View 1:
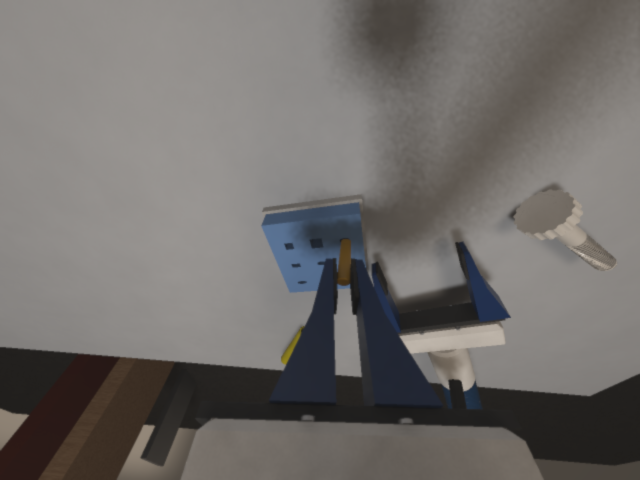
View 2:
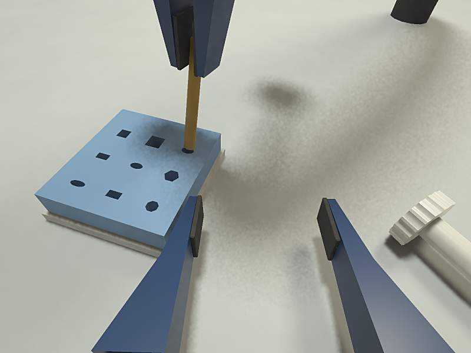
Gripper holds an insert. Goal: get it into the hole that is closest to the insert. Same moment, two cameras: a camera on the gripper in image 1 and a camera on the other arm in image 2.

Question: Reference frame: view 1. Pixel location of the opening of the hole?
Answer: (344, 240)
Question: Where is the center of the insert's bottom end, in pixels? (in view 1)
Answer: (346, 241)
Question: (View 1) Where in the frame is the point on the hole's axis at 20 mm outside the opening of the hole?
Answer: (345, 256)
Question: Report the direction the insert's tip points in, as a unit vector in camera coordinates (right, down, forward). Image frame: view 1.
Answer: [0.13, -0.35, 0.93]
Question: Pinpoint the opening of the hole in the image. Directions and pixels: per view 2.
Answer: (187, 150)
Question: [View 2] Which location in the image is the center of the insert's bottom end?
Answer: (189, 148)
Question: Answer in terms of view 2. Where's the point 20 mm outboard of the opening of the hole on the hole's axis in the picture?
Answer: (185, 127)
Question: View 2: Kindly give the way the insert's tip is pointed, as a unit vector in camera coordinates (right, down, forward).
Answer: [-0.15, 0.86, 0.48]
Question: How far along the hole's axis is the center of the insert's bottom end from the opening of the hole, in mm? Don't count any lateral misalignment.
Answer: 1.9 mm
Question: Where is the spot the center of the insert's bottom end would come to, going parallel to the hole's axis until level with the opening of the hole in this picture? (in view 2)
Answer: (189, 150)
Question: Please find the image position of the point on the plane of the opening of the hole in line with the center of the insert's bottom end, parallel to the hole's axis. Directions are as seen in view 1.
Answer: (346, 240)
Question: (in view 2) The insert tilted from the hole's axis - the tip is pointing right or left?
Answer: left
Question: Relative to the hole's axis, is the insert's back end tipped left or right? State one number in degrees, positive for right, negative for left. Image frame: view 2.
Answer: 9
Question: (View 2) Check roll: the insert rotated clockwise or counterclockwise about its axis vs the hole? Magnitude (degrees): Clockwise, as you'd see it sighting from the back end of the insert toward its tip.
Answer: Can't tell exactly from this view: somewhere between 19 deg clockwise and 9 deg counterclockwise. I'd look again from closer, or from another side.
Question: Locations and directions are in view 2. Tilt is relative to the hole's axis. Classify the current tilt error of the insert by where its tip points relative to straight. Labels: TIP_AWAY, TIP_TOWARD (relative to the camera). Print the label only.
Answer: TIP_TOWARD
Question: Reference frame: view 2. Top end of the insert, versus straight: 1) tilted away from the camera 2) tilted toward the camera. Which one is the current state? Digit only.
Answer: 1
